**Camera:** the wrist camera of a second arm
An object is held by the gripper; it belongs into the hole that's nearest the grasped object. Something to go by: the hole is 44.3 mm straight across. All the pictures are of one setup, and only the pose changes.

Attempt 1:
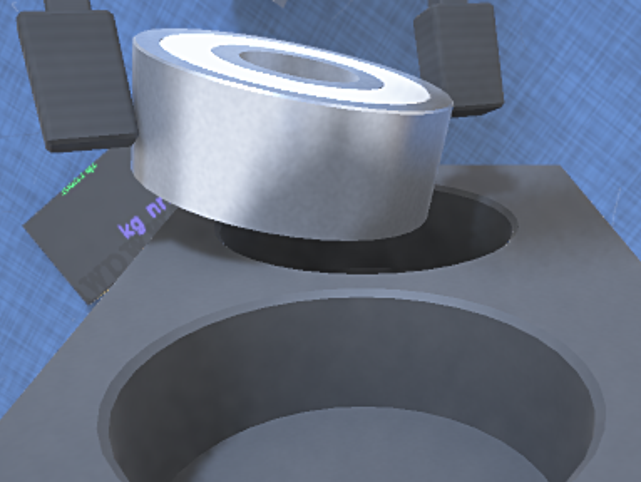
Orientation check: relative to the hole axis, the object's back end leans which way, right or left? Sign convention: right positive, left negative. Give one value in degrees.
11.2
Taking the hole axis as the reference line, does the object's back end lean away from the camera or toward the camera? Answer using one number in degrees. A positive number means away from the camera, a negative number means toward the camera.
-1.9
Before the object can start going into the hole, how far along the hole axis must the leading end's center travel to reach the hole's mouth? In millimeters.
5.4 mm

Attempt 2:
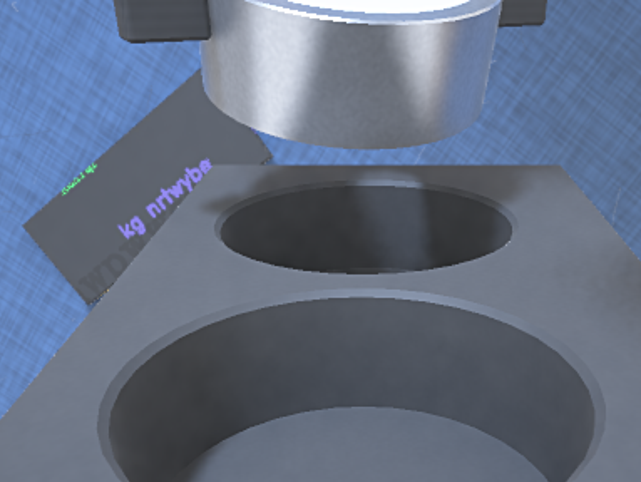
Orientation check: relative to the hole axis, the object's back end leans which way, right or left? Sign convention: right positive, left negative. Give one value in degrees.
4.9
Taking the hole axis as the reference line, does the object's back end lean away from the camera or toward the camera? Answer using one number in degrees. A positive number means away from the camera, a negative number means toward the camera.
-13.4
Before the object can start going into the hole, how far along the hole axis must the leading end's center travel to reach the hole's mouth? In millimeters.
17.0 mm

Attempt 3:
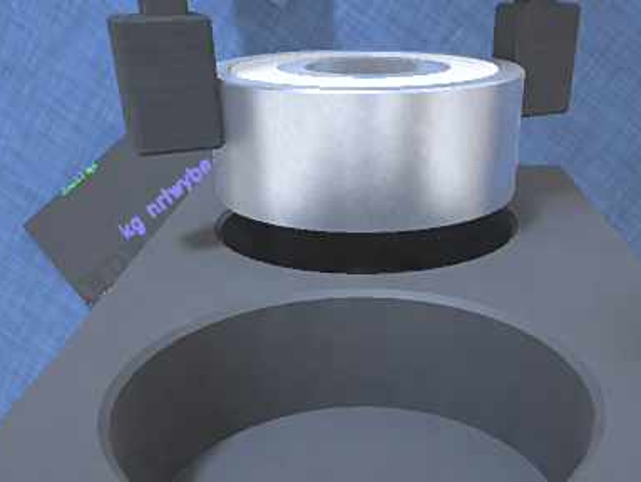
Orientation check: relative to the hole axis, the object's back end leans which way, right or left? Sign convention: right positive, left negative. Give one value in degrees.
0.0
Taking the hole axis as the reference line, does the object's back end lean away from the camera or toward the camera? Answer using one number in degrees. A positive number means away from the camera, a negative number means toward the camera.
0.0
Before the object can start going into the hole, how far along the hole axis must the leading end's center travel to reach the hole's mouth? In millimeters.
5.0 mm

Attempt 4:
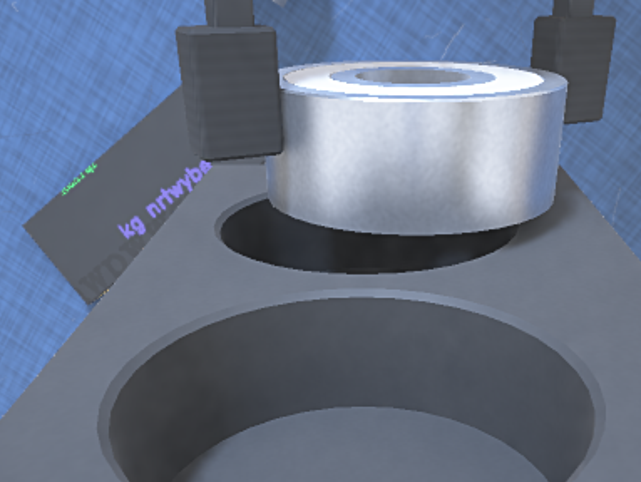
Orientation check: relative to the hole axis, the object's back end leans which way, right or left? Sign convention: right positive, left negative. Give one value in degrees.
0.2
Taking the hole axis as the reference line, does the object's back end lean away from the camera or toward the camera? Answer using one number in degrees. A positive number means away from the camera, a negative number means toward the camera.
0.6
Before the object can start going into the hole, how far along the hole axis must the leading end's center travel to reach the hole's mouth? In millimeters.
3.3 mm

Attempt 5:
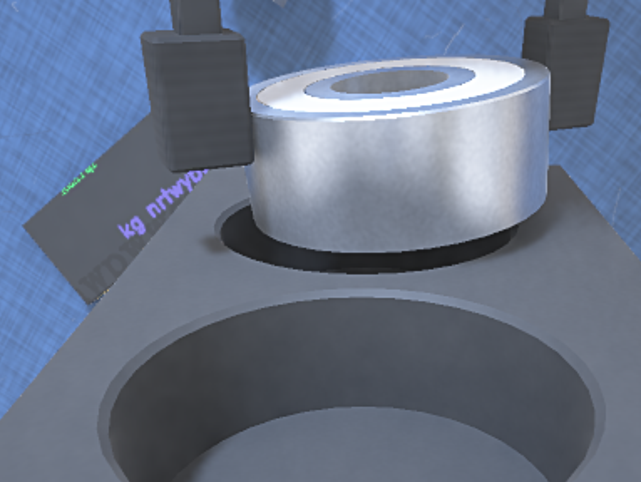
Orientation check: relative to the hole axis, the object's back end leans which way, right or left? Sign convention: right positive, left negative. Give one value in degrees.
-5.0
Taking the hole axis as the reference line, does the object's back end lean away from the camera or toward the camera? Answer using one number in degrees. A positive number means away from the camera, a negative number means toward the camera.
-1.7
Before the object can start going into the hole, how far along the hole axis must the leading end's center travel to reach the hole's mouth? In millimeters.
3.3 mm

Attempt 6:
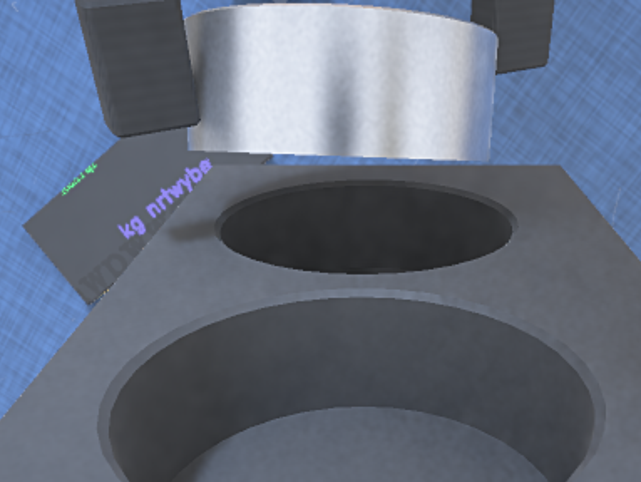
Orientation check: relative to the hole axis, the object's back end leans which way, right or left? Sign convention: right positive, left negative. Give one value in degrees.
2.6
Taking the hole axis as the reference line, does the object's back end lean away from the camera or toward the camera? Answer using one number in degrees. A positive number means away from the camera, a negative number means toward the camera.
12.7
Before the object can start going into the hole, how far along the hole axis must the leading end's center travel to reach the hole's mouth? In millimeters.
9.0 mm

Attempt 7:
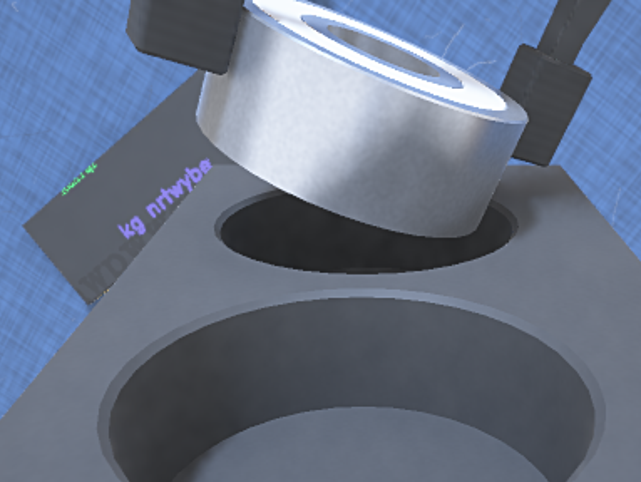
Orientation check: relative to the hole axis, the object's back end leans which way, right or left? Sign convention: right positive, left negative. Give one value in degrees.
21.1
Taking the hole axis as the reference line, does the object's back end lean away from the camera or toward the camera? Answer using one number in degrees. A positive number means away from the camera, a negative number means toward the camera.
-3.0
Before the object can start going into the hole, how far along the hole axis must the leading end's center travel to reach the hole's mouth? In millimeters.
8.1 mm

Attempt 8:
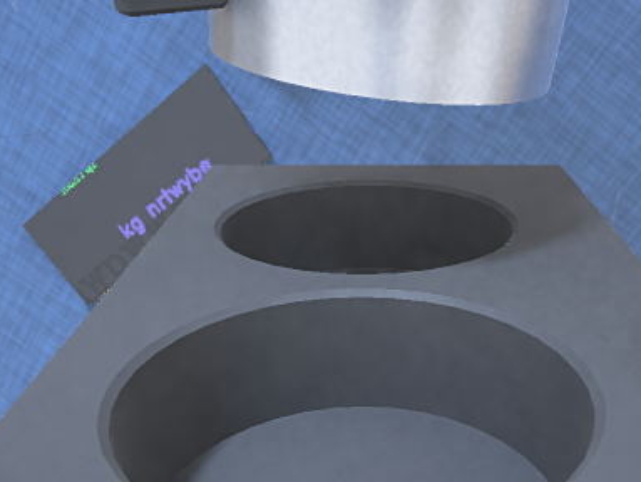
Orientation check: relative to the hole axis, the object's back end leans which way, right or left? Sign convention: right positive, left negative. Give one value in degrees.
6.4
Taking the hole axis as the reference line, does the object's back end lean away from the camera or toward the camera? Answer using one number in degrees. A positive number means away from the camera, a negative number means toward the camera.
-3.2
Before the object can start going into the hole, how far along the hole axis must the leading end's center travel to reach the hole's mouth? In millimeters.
22.6 mm
